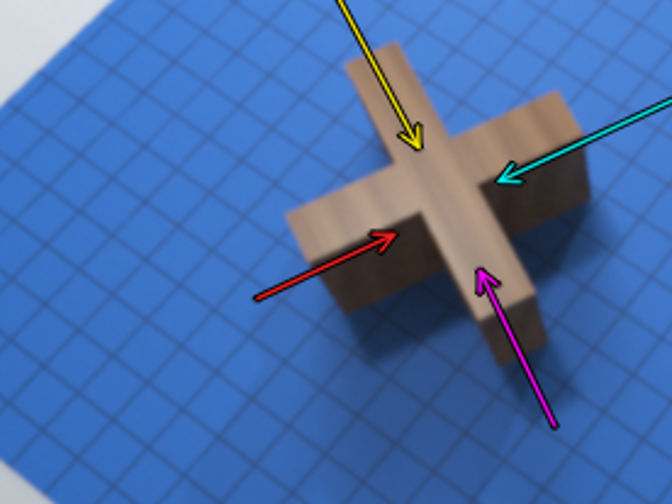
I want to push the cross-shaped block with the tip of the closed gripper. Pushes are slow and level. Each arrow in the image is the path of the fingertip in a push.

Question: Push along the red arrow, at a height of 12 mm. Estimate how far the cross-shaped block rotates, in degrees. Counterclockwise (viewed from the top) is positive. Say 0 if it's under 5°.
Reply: 0
